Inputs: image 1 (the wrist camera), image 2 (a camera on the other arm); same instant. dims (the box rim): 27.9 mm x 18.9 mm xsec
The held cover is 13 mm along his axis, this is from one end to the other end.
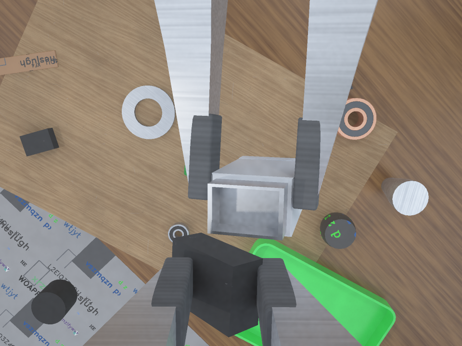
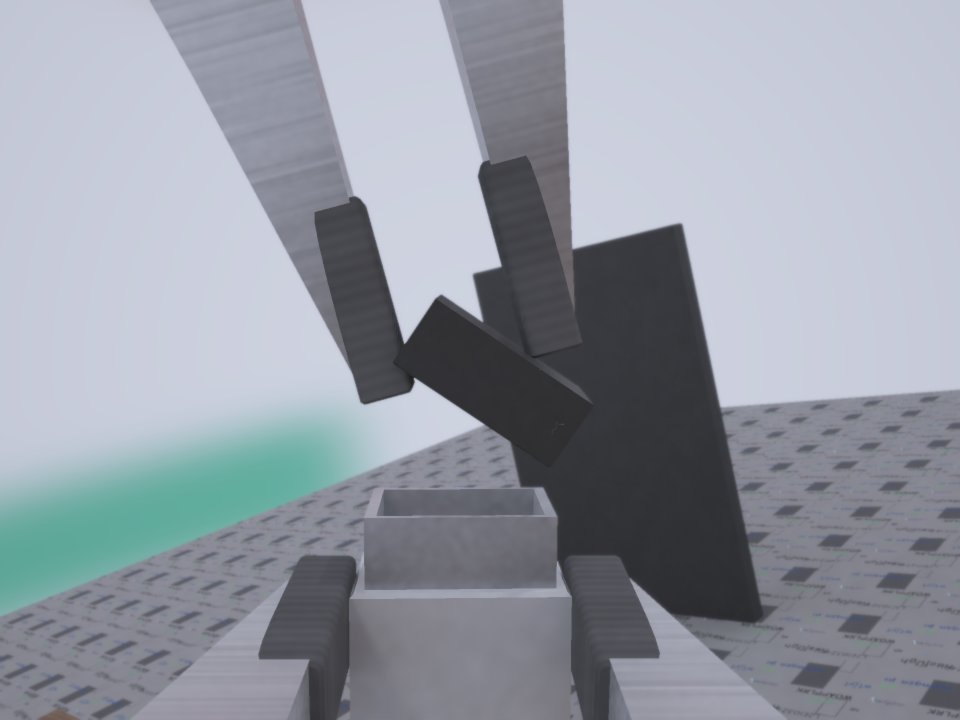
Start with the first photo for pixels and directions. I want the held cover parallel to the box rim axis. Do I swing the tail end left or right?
right

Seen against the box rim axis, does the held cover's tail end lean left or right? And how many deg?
left, 34°

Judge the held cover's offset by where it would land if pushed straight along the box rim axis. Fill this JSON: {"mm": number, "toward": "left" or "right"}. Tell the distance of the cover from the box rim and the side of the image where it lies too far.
{"mm": 2.7, "toward": "left"}

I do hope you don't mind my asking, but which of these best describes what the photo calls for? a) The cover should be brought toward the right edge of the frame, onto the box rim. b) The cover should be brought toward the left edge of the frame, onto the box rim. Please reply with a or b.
a

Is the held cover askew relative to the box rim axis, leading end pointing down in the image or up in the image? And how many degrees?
down, 3°

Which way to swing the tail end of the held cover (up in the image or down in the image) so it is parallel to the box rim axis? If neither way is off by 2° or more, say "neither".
down

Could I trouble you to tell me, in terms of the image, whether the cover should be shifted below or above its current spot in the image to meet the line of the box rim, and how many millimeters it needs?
Above, 19.5 mm

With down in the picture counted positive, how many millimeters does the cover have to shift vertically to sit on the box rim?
-19.5 mm

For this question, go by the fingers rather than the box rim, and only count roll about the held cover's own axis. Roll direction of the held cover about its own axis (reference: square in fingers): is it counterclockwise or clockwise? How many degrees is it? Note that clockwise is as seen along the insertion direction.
clockwise, 4°

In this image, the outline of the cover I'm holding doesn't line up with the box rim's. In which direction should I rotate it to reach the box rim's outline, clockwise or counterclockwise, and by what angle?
Counterclockwise, 2°.

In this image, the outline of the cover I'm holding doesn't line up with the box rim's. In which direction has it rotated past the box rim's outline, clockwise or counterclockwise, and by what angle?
Clockwise, 2°.
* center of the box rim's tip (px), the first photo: [244, 211]
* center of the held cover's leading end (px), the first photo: [228, 275]
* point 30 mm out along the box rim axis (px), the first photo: [221, 236]
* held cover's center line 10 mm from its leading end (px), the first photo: [205, 282]
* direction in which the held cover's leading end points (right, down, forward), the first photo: [0.75, -0.06, 0.66]
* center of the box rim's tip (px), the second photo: [459, 501]
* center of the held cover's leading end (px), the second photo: [472, 405]
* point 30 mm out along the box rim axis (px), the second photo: [460, 307]
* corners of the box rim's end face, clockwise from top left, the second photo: [374, 488], [542, 487], [557, 516], [363, 518]
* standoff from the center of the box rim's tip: 12.3 mm
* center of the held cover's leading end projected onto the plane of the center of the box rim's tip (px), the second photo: [471, 474]
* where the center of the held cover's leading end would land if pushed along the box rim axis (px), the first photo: [237, 262]

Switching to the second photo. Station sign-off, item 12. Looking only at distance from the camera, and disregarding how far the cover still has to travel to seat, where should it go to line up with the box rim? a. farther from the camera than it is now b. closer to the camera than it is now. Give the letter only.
b

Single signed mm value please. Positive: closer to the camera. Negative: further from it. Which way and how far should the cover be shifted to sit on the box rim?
19.6

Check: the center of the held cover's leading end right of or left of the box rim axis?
right

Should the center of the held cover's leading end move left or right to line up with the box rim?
left
